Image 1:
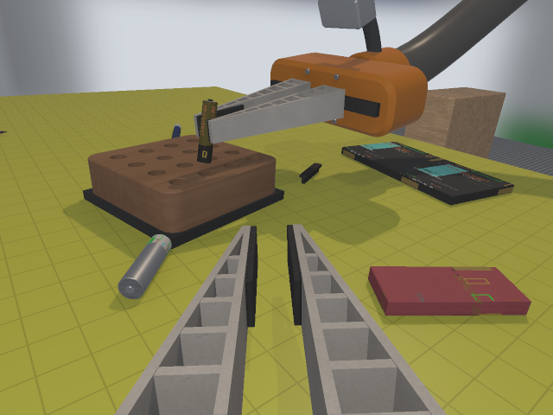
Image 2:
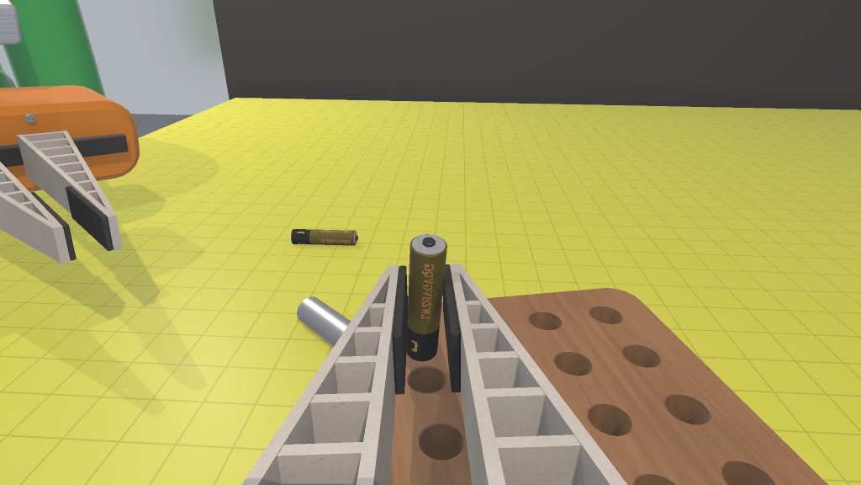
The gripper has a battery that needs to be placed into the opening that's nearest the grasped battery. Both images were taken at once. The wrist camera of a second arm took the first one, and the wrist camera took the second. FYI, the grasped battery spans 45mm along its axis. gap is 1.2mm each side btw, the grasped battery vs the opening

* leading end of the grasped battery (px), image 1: (204, 162)
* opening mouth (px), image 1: (206, 172)
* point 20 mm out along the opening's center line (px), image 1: (206, 147)
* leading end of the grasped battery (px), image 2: (421, 349)
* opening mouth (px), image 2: (426, 378)
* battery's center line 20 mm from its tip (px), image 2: (424, 306)
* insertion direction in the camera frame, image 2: [-0.01, 0.90, 0.44]
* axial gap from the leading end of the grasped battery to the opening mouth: 9.6 mm
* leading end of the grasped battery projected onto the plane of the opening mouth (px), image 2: (421, 372)
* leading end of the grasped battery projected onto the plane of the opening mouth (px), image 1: (204, 174)
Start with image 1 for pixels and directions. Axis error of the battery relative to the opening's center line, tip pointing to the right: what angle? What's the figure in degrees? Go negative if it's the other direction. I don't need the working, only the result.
-7
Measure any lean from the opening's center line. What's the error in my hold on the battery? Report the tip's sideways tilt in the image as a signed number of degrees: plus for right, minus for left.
-7°
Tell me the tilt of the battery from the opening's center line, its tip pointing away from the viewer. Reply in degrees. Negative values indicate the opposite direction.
-8
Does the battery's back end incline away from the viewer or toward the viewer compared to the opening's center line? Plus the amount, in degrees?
8° away
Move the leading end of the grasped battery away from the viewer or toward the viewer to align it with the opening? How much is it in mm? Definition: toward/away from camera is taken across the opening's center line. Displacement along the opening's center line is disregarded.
3.2 mm away
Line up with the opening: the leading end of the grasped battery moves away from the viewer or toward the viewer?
away
